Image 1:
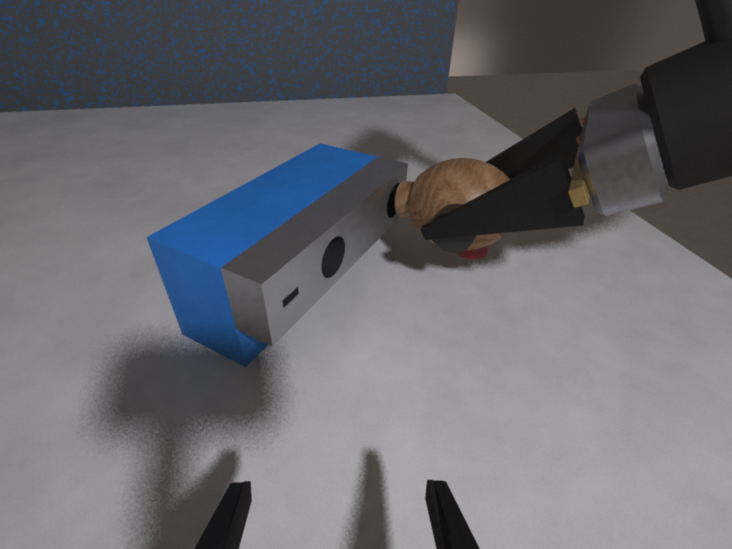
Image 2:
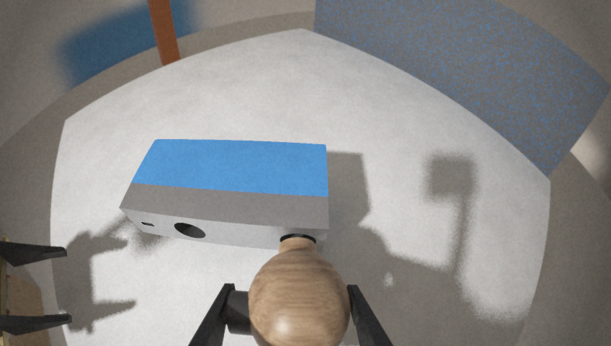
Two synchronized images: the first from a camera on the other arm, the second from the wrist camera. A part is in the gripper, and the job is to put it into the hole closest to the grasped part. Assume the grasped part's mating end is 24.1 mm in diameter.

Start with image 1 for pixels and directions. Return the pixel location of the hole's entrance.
[394, 200]
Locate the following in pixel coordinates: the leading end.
[401, 198]
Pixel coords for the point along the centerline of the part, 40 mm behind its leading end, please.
[459, 204]
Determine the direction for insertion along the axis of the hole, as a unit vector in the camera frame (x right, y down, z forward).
[-0.87, -0.31, 0.37]
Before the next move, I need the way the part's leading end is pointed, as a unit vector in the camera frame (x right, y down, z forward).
[-0.89, -0.17, 0.42]
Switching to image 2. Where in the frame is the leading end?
[297, 246]
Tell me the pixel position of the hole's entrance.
[297, 241]
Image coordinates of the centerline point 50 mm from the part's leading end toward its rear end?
[298, 322]
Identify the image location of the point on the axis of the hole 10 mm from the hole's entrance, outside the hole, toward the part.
[297, 255]
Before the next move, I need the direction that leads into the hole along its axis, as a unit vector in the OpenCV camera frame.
[0.03, -0.78, 0.63]
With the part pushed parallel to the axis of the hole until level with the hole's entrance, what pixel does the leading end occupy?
[297, 239]
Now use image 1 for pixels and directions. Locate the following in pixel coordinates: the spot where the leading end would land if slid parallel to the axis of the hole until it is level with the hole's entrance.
[394, 197]
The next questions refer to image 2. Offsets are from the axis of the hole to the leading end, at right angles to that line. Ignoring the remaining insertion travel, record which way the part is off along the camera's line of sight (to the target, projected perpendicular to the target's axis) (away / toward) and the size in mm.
Toward, 3 mm
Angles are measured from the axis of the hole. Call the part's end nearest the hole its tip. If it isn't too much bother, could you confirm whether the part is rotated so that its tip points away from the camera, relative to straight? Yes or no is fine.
Yes
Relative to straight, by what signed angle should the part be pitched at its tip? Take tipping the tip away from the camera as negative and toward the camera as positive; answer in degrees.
+7.7°
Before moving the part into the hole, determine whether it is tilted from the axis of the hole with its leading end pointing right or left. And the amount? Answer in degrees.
left, 2.9°
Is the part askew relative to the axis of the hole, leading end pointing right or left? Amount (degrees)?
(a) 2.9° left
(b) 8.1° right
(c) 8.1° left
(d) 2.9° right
a
